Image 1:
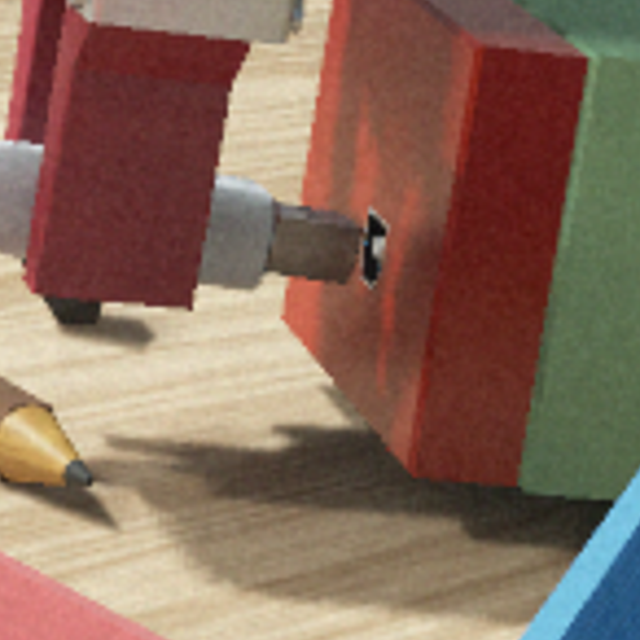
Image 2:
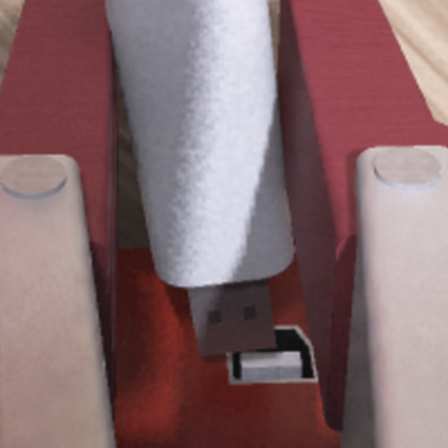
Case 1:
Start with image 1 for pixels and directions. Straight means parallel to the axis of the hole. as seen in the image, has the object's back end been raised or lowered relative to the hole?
it's been raised.
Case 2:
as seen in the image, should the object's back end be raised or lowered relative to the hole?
it should be lowered.
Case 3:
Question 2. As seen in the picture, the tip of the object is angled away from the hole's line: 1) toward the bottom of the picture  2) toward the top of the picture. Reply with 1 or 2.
1
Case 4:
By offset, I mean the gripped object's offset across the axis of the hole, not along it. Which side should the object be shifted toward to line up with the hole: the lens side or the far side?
the far side
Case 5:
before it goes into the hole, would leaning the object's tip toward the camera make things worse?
no
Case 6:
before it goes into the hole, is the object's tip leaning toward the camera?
no
